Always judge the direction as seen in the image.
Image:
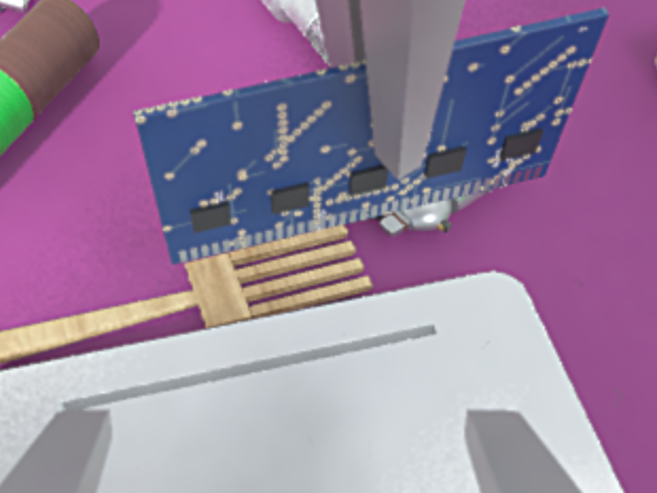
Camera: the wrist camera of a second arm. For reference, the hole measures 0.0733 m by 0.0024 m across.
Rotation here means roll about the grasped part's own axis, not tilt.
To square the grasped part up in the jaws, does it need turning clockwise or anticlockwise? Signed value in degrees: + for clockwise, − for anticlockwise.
-18
